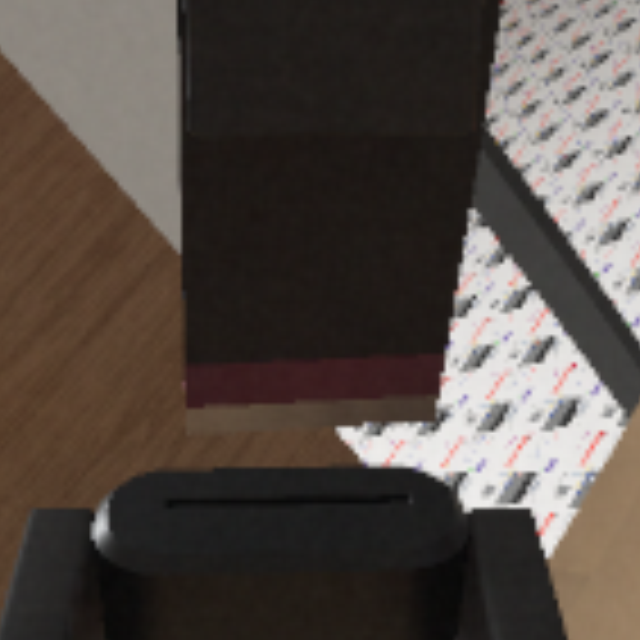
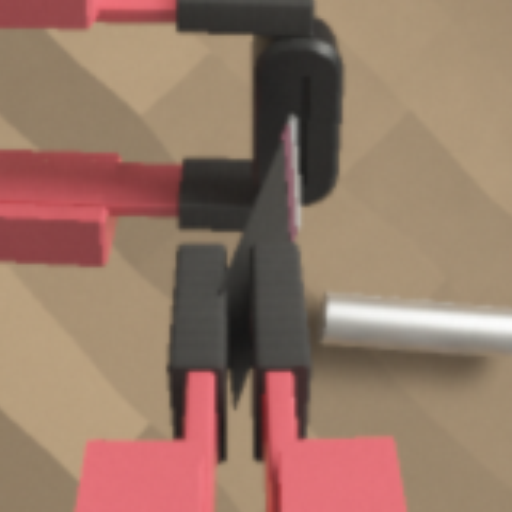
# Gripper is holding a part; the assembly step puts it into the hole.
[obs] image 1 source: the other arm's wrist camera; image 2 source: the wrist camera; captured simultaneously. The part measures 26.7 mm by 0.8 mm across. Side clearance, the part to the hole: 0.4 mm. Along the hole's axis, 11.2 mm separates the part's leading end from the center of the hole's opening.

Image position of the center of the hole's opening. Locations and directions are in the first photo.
(287, 499)
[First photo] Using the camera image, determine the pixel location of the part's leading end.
(311, 425)
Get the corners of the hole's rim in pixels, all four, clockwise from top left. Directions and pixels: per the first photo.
(166, 497), (407, 492), (409, 500), (165, 505)
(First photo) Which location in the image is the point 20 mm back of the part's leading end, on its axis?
(322, 280)
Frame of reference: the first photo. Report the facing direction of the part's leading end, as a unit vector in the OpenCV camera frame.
[-0.04, 0.73, 0.69]
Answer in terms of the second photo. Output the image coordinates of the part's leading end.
(296, 171)
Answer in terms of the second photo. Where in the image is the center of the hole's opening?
(304, 134)
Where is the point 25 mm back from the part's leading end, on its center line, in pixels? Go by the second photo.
(269, 243)
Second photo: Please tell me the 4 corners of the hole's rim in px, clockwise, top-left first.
(302, 77), (309, 77), (305, 187), (298, 187)
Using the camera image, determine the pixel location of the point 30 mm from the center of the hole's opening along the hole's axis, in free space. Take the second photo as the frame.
(315, 212)
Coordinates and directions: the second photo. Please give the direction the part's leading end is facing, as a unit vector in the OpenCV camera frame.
[0.25, -0.52, 0.82]
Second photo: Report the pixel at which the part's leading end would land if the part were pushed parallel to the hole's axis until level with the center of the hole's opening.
(293, 144)
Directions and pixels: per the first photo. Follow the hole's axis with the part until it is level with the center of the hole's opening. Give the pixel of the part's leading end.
(310, 511)
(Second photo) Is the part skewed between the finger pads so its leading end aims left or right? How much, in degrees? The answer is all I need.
15° right
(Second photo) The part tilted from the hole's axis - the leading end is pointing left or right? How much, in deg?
15° right
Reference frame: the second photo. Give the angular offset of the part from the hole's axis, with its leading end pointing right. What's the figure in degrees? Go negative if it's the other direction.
15
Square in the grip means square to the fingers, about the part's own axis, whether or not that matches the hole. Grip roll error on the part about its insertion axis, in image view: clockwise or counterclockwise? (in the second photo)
counterclockwise
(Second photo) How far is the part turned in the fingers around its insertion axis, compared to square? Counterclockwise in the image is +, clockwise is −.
4°
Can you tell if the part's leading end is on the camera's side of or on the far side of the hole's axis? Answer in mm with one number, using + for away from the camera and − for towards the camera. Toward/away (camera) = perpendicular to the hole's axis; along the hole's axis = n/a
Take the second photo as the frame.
2.1
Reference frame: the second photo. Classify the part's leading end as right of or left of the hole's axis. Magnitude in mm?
2.6 mm left
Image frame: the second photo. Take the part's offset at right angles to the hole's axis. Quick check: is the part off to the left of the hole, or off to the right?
It's off to the left.
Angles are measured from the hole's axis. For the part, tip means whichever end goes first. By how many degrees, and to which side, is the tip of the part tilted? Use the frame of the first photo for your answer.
2° to the left
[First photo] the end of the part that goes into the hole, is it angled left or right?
left
